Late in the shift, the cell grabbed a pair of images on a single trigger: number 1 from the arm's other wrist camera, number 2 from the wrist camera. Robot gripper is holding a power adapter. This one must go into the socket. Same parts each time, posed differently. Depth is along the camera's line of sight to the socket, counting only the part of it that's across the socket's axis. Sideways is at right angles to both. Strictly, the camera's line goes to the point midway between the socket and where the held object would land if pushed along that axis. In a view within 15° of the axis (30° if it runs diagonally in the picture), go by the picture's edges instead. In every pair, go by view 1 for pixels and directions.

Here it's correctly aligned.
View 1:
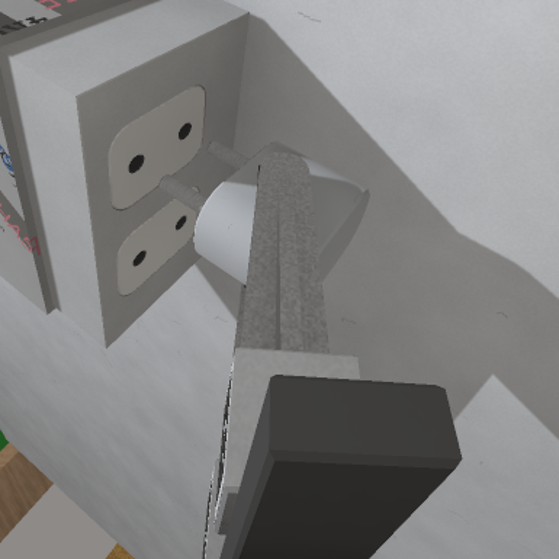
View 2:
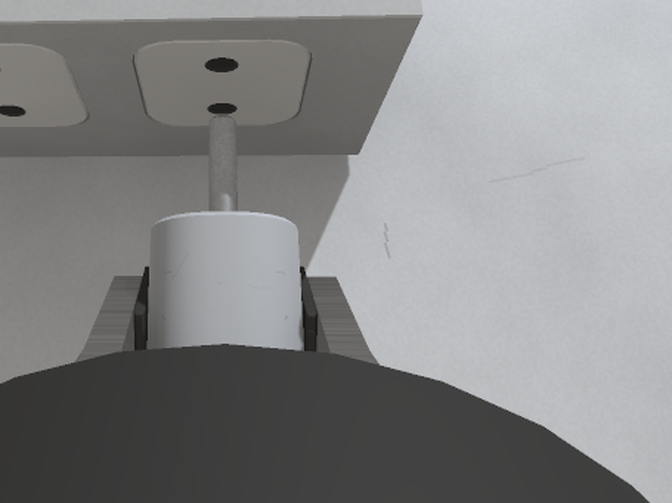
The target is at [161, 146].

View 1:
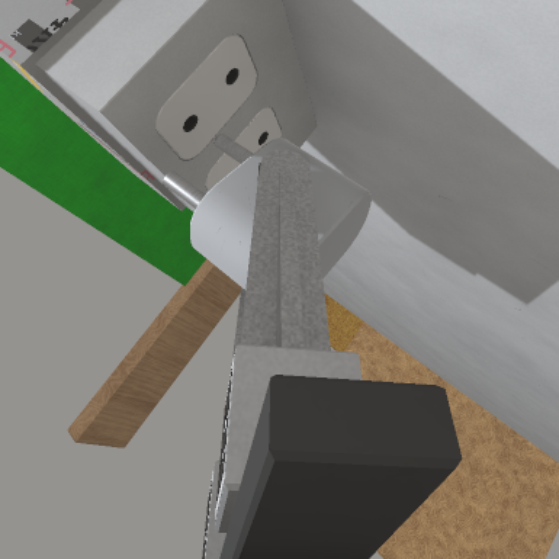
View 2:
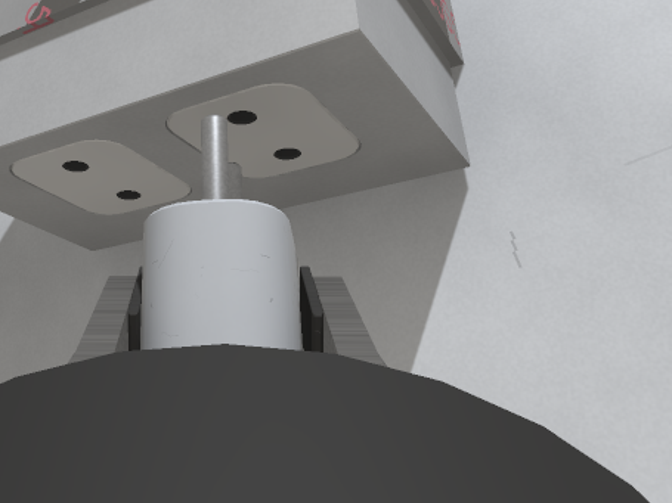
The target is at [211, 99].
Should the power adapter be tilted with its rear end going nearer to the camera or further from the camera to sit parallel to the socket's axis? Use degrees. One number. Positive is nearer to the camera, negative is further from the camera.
0
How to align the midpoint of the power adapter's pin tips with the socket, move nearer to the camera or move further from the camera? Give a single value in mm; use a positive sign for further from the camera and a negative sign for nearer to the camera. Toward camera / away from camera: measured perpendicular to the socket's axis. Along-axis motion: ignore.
3.3
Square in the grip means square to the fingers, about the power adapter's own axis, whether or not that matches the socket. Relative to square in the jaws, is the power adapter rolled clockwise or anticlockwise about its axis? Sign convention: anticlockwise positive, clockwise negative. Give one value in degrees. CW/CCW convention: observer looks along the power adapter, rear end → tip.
8
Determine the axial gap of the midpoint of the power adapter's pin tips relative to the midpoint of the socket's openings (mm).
8.4 mm

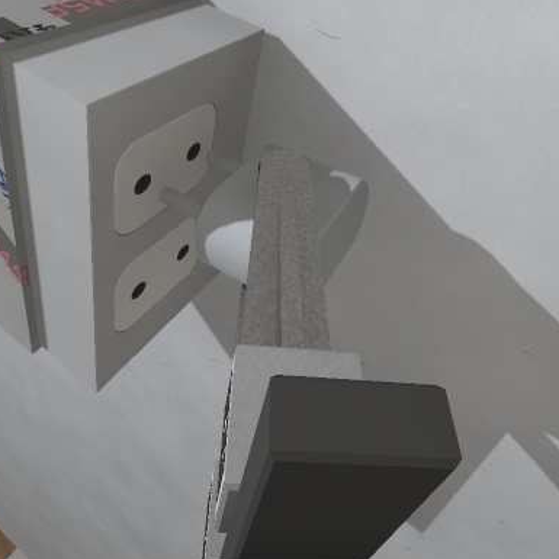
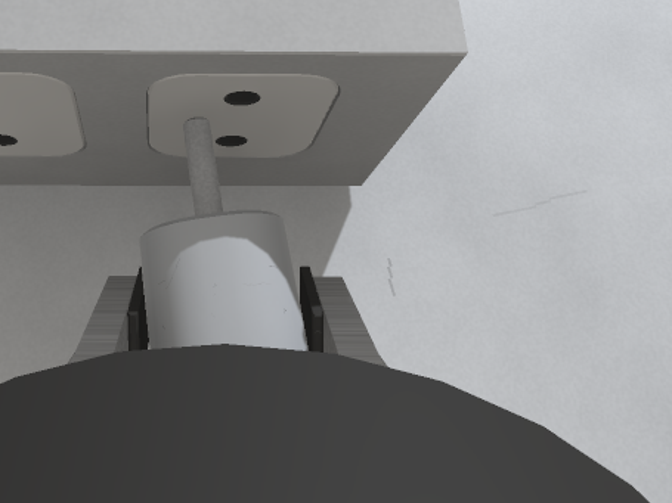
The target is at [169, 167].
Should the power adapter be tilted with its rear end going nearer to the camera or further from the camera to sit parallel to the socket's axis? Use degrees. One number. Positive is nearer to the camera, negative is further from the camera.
-5
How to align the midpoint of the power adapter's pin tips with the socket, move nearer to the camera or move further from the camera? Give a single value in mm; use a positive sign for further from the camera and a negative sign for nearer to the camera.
-9.0
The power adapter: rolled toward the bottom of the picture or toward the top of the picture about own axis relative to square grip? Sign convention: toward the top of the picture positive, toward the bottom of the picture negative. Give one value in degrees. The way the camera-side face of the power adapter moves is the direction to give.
-1
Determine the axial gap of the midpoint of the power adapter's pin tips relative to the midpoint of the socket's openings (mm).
1.0 mm
